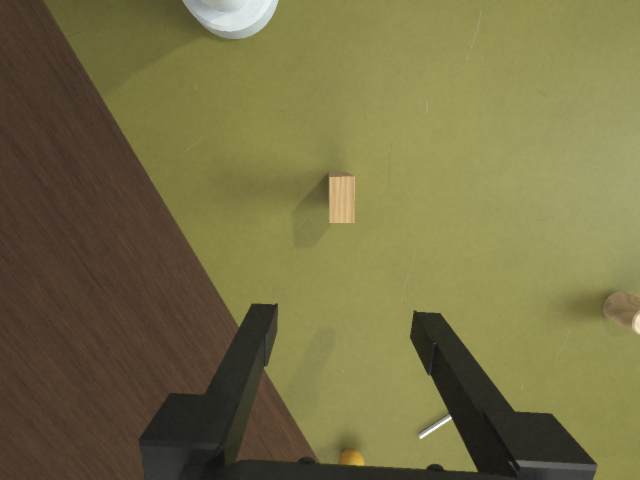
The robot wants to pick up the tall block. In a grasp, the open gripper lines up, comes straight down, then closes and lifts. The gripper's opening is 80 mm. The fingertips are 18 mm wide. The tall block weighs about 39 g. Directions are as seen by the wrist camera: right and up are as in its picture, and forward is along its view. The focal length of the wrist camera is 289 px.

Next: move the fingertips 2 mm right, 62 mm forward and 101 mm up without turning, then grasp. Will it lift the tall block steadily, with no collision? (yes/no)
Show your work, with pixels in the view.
Open fingertips: (291, 172) and (389, 177)
Their height above the table: 75 mm
Way in: clear.
The fingers overlap it by 21 mm from their tips.
Width at the pads: 19 mm
Once gripped, the pads press on it head-on.
Weight: about 39 g
Center of mass: (339, 193), 15 mm horizontally from the middle of where it's gripped
The pads can hold that.
Answer: yes

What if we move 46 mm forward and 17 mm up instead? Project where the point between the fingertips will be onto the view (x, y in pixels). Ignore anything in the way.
(339, 281)

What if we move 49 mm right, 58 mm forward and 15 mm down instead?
(399, 319)

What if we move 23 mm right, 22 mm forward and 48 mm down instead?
(375, 382)

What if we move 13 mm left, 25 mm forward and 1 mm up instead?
(322, 308)
